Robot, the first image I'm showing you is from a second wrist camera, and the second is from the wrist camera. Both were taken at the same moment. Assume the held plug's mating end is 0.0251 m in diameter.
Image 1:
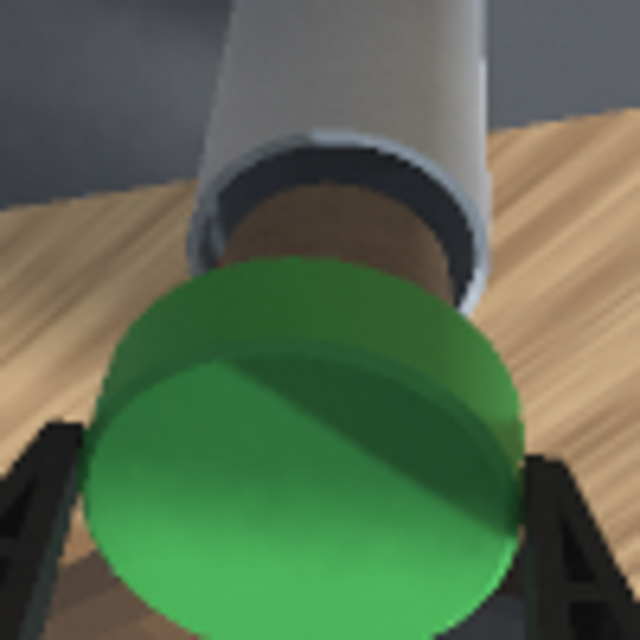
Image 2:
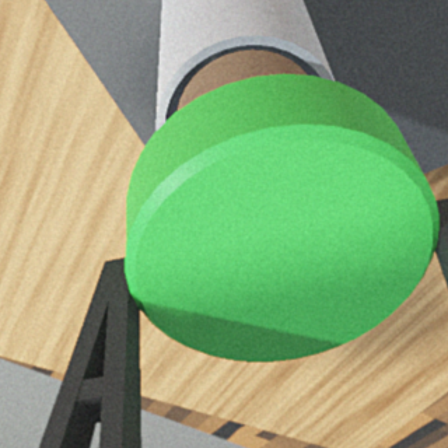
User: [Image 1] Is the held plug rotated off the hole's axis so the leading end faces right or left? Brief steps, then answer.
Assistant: Leading end at (335, 279)
30 mm back along its center line: (298, 502)
If it were straight, that would be at (313, 513)
The difference has a component of 16.0 px left
At about 12.66 px/mm, that's 16.0 / 12.66 = 1.3 mm
Its back end leans asin(1.3 / 30) = 2° that way, so its leading end points right
Answer: Right
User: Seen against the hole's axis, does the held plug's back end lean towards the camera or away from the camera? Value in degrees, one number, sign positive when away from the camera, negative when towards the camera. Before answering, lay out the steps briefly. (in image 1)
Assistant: If it were straight, the held plug would be seen about 39° from end-on
It's seen about 37° from end-on
Its back end leans 39 - 37 = 2° towards the camera, so its leading end points away from the camera
Answer: -2
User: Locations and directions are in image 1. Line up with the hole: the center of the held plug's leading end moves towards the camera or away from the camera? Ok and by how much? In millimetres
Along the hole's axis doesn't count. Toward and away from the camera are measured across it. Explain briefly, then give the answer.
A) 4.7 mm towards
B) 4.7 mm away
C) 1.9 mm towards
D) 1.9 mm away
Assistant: Image 1: leading end at (335, 279), hole at (337, 257)
Image 2: leading end at (248, 120), hole at (249, 129)
Let g be the gap along the axis, d the offset away from image 1's camera, and s the offset to the right in image 1
s ≈ 0.0 mm
In image 1 it looks 2.0 mm out along the axis: 0.61 g + 0.79 d = 2.0
In image 2 it looks -1.3 mm out along the axis: 0.5 g - 0.87 d = -1.3
Solving: g = 0.8 mm, d = 1.9 mm
Answer: C
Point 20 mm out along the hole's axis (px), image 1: (323, 405)
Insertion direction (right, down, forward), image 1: [0.11, -0.54, 0.84]
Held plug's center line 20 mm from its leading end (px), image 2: (268, 204)
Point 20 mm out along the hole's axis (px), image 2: (262, 209)
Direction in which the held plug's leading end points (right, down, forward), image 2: [-0.10, -0.73, 0.68]
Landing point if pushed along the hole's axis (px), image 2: (247, 118)
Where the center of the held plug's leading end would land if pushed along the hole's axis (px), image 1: (335, 274)
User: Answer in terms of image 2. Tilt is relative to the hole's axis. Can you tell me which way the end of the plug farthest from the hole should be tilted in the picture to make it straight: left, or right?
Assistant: Left
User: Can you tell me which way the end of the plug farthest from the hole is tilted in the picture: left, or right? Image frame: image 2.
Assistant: Right
